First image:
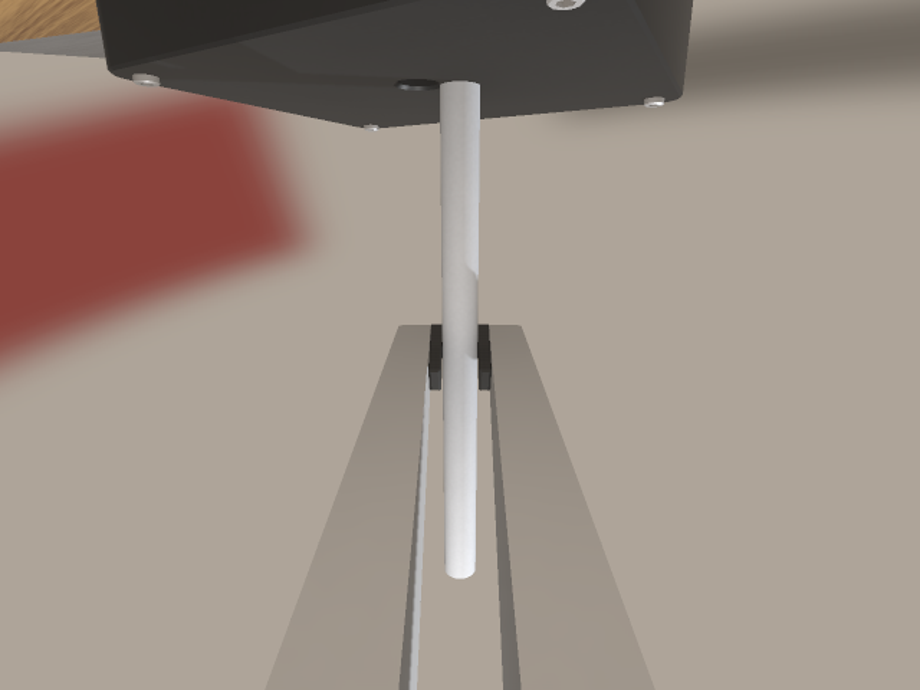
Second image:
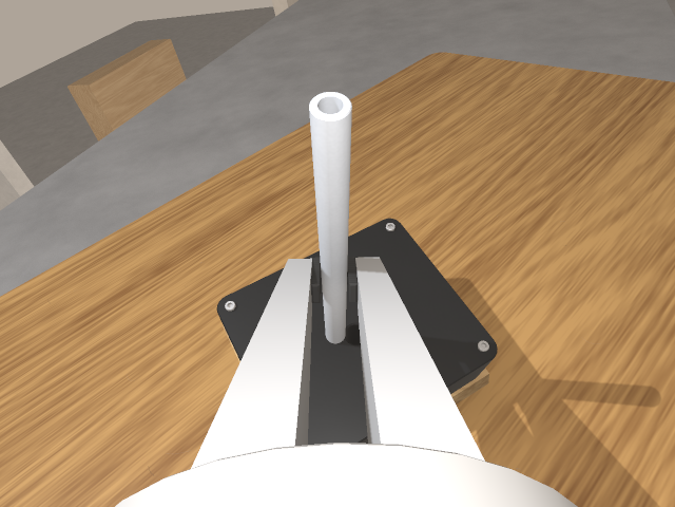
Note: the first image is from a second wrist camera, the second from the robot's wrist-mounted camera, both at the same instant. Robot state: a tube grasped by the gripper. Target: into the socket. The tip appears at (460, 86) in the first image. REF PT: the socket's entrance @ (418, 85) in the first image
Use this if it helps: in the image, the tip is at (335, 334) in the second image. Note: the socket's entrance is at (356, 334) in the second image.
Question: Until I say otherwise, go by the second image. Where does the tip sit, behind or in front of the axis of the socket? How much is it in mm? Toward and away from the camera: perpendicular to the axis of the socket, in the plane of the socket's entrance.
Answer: In front, 0.4 mm
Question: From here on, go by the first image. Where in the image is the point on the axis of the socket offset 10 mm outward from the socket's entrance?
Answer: (419, 142)
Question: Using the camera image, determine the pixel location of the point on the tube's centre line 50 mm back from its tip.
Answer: (460, 344)
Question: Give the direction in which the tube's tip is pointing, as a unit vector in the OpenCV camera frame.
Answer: [0.00, -0.96, -0.27]
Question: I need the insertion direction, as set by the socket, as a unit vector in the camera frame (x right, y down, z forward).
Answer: [0.00, -0.96, -0.27]
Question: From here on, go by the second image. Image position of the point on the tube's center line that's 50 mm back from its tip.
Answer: (334, 268)
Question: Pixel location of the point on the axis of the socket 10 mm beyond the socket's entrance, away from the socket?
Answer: (356, 323)
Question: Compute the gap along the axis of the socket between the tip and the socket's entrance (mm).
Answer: 0.1 mm
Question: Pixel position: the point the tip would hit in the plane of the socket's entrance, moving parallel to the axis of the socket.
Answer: (335, 334)
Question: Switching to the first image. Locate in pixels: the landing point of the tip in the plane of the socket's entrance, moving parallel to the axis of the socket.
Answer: (460, 85)
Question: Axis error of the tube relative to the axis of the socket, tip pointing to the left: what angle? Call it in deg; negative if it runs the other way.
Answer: 0
